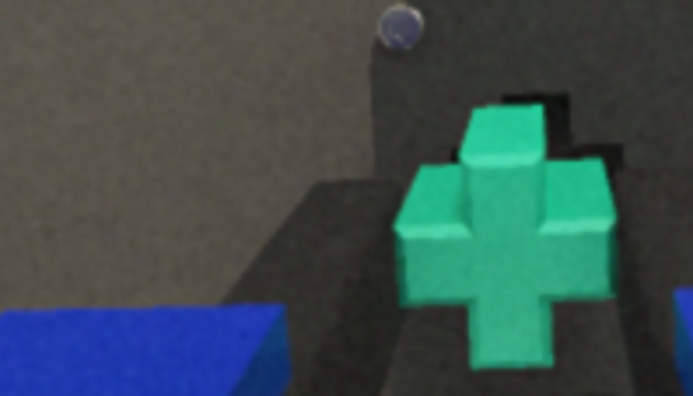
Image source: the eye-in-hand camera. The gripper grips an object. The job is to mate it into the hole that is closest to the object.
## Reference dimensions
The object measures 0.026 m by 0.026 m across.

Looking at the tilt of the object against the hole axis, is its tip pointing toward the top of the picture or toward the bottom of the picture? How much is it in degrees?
0 deg

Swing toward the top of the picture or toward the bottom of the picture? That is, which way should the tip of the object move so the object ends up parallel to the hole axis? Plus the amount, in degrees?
0 deg

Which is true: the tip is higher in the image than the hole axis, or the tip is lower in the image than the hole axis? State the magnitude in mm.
higher, 0.1 mm

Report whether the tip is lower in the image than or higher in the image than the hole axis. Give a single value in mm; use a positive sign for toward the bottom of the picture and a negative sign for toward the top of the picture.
-0.1

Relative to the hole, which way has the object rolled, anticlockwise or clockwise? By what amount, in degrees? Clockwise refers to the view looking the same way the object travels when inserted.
0 deg
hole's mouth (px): [539, 179]
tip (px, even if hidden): [512, 194]
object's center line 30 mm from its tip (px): [508, 245]
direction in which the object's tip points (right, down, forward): [-0.07, -0.18, 0.98]

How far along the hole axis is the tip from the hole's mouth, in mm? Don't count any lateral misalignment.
Hard to tell when looking along the axis: roughly 0 to 18 mm. A side view would help.
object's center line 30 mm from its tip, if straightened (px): [508, 245]
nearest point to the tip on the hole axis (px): [539, 194]
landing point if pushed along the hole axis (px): [514, 178]
